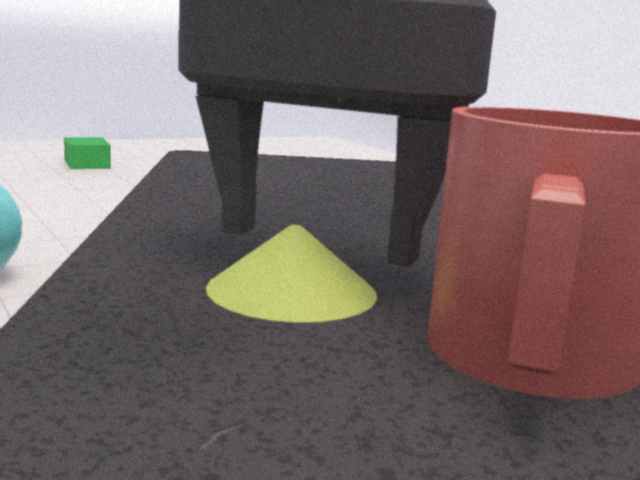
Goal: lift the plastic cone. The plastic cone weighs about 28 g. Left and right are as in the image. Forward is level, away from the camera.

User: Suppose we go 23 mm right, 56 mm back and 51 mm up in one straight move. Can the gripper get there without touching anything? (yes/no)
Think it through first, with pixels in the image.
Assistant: Path of the gripper's tip: [316, 244] to [398, 143]
Height above the table: 12 mm to 64 mm
After 18 mm, a finger hits the mug at [473, 106].
Answer: no
